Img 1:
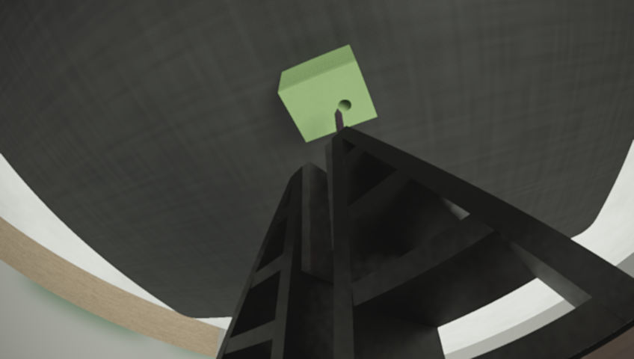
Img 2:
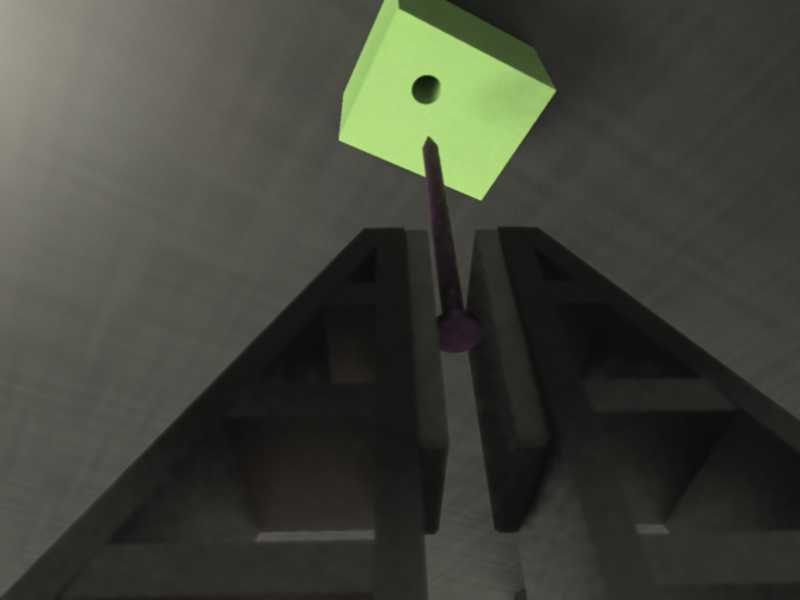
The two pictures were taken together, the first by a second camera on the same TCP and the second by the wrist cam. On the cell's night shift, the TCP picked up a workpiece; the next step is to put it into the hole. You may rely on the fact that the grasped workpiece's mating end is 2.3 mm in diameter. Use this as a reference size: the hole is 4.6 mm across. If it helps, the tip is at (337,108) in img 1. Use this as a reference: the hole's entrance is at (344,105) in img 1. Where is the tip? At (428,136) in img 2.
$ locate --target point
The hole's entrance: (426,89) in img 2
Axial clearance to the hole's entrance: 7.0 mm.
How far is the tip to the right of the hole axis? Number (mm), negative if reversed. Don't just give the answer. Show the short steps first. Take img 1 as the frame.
Tip at (337,108), hole at (344,105)
Gap along the axis ≈ 7.0 mm
Pushed straight in, it lands at (335,98)
Its miss has a component of 7.5 px to the left
Scale that way ≈ 3.05 px/mm
Offset = 7.5 / 3.05 = 2.5 mm
Final answer: -2.5
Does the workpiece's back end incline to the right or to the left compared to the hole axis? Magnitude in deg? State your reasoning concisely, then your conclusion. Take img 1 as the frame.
Tip at (337,108)
10 mm back along its center line: (339,126)
If it were straight, that would be at (340,126)
The difference has a component of 0.6 px to the left
At about 3.6 px/mm, that's 0.6 / 3.6 = 0.2 mm
Its back end leans asin(0.2 / 10) = 1° that way, so its tip points to the right
Final answer: left, 1°
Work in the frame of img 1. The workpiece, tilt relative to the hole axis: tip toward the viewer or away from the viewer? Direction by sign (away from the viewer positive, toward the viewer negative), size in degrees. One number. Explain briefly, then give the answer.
Tip at (337,108)
10 mm back along its center line: (339,126)
If it were straight, that would be at (340,126)
The difference has a component of 0.3 px toward the viewer
At about 3.02 px/mm, that's 0.3 / 3.02 = 0.1 mm
Its back end leans asin(0.1 / 10) = 1° that way, so its tip points away from the viewer
Final answer: +1
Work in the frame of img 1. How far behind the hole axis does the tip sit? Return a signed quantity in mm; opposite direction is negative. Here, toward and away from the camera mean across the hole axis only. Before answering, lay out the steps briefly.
Img 1: tip at (337,108), hole at (344,105)
Img 2: tip at (428,136), hole at (426,89)
Let g be the gap along the axis, d the offset away from img 1's camera, and s the offset to the right in img 1
s ≈ -2.5 mm
In img 1 it looks 0.5 mm out along the axis: 0.49 g + 0.87 d + 0.02 s = 0.5
In img 2 it looks 6.5 mm out along the axis: 0.4 g - 0.62 d - 0.67 s = 6.5
Solving: g = 7.0 mm, d = -3.3 mm
Final answer: -3.3
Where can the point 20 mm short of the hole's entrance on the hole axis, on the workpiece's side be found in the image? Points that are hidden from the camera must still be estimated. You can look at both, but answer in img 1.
(352,140)
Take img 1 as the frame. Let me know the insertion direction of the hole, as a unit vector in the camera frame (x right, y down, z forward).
[-0.03, -0.68, 0.73]
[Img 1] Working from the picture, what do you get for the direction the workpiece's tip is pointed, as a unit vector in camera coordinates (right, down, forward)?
[-0.01, -0.67, 0.74]
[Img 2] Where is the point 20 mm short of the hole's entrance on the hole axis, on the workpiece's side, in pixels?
(436,156)
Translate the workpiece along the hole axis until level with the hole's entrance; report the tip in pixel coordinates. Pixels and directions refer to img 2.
(425,115)
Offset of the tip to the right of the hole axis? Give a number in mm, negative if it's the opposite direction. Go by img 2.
-0.7
